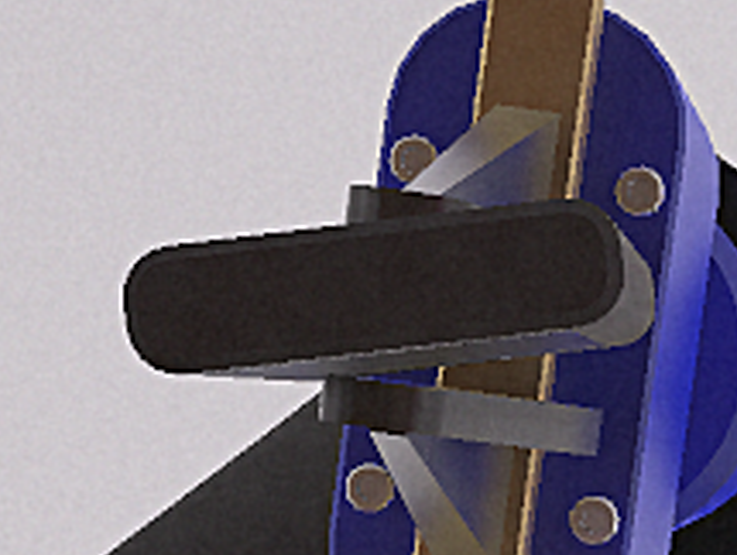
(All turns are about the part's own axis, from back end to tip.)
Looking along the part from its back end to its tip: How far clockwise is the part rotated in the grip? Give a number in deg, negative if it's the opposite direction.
15
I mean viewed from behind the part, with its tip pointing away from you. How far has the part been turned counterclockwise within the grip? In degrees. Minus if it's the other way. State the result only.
-15
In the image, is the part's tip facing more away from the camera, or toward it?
Toward
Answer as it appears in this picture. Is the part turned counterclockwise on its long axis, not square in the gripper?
Yes
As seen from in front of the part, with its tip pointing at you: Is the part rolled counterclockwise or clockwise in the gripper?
Counterclockwise
